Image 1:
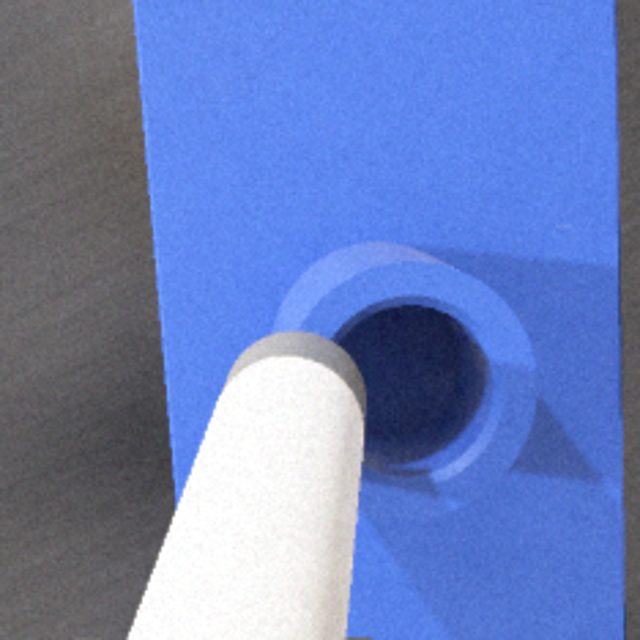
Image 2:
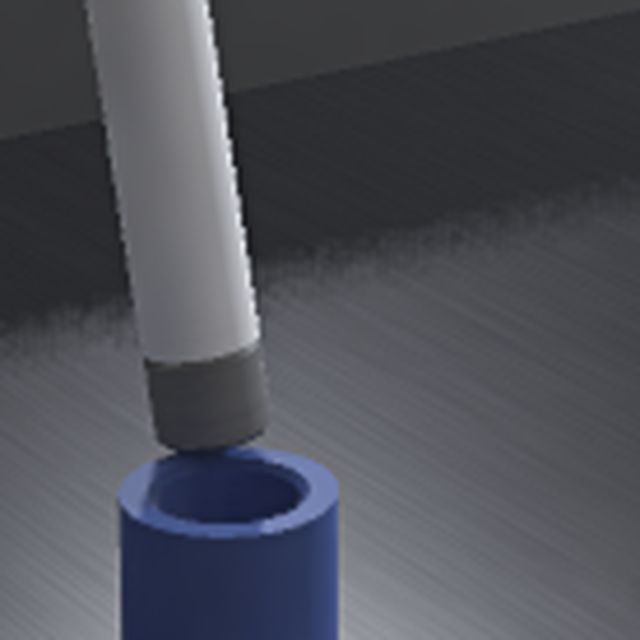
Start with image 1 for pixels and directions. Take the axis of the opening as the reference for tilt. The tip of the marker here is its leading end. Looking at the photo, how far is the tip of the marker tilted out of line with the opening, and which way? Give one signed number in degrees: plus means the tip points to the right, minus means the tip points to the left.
5.6°
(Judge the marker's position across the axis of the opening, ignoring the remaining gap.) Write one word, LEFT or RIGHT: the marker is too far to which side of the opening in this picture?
LEFT
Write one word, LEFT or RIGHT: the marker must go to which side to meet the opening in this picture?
RIGHT
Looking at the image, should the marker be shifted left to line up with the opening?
No
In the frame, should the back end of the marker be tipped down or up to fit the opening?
up
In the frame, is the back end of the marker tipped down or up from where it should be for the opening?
down
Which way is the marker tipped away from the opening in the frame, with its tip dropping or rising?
rising
